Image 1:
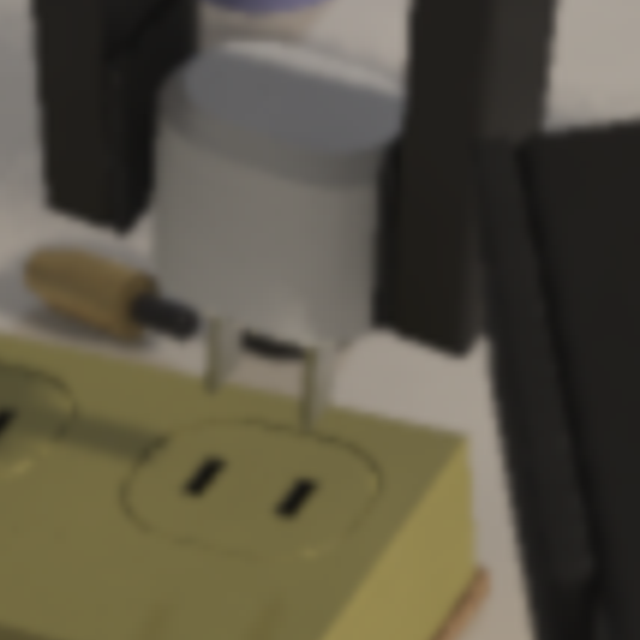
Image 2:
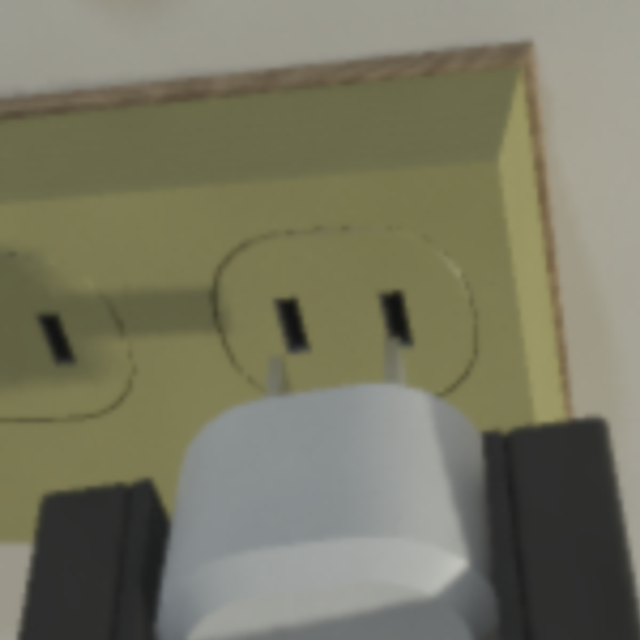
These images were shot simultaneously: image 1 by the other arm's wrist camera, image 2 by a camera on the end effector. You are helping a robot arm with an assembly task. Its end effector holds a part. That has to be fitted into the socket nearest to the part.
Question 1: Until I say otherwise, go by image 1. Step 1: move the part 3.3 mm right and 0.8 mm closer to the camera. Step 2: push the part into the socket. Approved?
Not yet. That move goes the wrong way. Swing the part's rear end 9 deg left and 5 deg farther from the camera, pivoting on its tip. Move the part 3.3 mm left and 0.8 mm closer to the camera. Then guide it straight in.
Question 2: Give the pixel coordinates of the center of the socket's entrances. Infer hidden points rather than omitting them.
(249, 487)
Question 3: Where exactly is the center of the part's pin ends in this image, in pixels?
(267, 398)
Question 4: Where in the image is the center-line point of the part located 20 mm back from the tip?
(279, 267)
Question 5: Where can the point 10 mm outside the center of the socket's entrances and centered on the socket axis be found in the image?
(242, 422)
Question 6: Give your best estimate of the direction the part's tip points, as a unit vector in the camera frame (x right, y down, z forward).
[0.00, 0.76, 0.65]
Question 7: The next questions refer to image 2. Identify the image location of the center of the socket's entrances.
(343, 322)
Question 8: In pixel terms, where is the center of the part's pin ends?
(338, 369)
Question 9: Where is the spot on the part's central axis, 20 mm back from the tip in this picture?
(334, 484)
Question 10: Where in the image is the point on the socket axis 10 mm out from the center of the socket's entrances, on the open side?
(326, 373)
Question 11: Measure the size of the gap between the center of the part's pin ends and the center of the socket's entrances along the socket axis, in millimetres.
12.5
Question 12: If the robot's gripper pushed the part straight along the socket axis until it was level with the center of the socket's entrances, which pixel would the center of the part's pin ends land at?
(360, 304)
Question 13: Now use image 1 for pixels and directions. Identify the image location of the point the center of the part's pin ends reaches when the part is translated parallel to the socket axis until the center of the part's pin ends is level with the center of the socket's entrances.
(276, 480)
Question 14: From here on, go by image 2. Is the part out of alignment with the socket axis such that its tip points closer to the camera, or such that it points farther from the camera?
Farther
